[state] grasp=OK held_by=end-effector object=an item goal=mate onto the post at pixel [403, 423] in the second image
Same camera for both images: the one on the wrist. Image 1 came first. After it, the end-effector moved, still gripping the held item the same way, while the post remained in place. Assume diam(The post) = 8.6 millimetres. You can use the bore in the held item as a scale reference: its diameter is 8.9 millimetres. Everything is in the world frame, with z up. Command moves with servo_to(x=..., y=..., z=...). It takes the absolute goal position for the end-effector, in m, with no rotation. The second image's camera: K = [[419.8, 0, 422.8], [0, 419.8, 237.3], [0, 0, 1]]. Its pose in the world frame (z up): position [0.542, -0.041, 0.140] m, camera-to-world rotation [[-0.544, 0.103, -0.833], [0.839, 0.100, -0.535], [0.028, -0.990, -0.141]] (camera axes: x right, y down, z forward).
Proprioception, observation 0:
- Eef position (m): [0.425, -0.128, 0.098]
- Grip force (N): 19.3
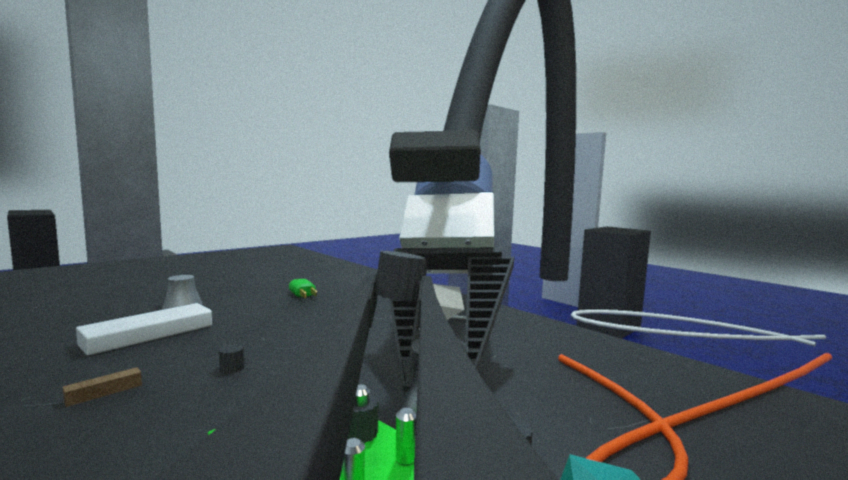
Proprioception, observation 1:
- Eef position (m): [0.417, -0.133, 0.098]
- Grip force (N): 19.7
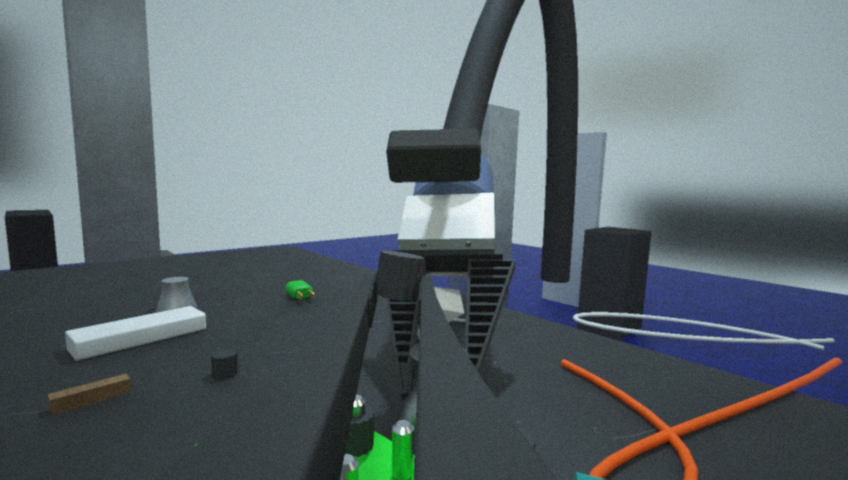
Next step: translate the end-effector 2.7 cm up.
servo_to(x=0.417, y=-0.133, z=0.125)
